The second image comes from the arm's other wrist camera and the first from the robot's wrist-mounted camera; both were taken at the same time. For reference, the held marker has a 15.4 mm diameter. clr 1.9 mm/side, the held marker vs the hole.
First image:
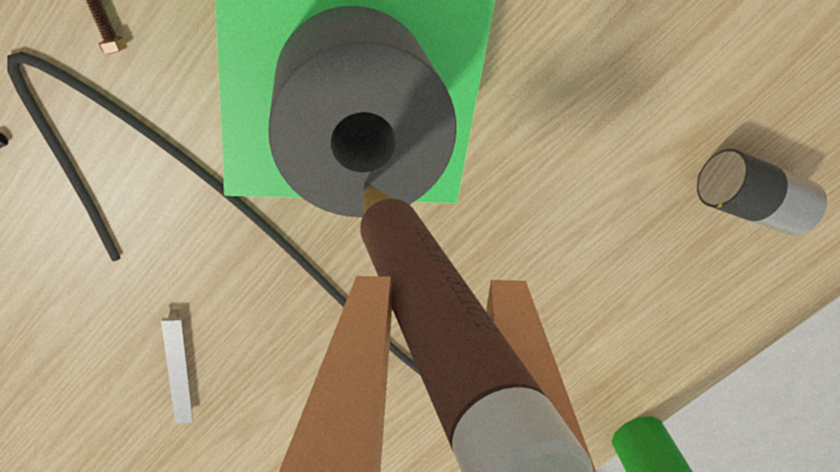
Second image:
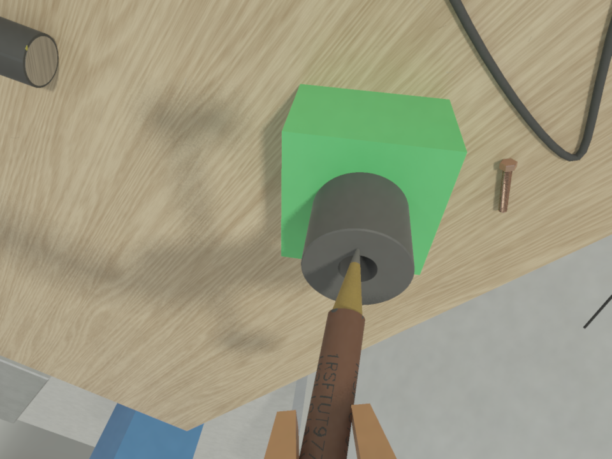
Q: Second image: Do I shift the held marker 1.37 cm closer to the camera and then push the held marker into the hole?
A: No. That move goes the wrong way. Tilt the held marker's tail end 5° right and 9° closer to the camera, pivoting on its leading end. Shift the held marker 1.37 cm farther from the camera. Then slide it straight in.
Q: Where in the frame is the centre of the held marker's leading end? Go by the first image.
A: [366, 184]
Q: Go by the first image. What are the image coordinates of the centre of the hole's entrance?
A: [363, 143]
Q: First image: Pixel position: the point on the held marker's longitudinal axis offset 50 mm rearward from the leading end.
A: [403, 251]
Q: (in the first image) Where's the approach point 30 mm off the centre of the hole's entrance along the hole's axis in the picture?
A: [373, 191]
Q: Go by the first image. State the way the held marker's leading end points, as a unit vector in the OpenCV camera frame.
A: [-0.25, -0.39, 0.89]
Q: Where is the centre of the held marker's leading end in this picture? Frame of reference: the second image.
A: [357, 249]
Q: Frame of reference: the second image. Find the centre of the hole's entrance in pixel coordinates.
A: [357, 269]
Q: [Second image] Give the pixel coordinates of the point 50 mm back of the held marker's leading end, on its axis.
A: [340, 353]
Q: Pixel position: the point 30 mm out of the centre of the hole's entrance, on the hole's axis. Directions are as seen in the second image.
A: [354, 320]
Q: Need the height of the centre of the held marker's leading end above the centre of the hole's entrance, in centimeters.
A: 0.03 cm
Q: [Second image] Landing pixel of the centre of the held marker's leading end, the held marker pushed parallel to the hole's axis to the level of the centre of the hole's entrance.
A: [357, 249]
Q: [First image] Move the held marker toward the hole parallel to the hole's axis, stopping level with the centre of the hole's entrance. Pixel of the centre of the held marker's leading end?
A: [366, 184]
